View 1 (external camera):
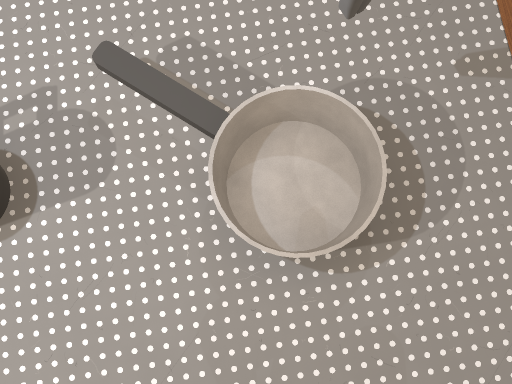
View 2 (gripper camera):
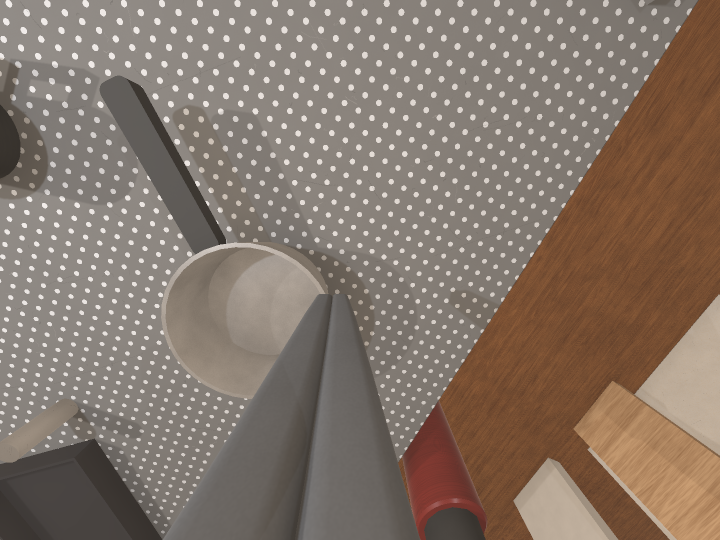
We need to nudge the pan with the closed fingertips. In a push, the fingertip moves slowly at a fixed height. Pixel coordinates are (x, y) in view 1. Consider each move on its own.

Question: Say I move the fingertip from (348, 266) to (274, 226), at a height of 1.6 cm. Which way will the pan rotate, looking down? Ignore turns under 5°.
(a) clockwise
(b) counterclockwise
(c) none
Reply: a

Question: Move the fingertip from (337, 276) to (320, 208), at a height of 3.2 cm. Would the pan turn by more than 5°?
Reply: Yes

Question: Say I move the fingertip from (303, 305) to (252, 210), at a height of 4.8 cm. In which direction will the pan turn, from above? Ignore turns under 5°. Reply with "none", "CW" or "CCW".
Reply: CW
